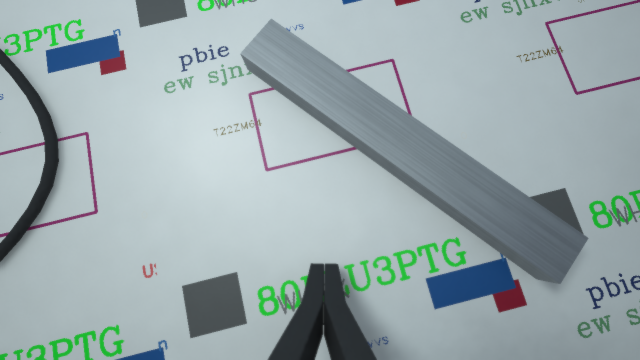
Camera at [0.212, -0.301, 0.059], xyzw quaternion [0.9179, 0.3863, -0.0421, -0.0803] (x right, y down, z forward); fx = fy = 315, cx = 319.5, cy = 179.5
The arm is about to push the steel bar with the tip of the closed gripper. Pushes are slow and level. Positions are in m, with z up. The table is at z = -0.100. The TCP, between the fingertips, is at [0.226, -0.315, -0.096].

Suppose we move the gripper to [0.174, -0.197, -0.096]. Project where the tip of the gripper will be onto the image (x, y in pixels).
[413, 48]

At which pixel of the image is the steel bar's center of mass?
[399, 144]

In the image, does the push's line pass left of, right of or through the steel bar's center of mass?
Left of it

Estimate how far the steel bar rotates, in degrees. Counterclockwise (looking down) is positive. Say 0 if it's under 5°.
-36

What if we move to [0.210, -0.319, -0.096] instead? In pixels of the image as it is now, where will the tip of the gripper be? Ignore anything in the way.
[294, 261]

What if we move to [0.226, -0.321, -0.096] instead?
[315, 288]

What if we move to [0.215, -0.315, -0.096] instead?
[307, 261]
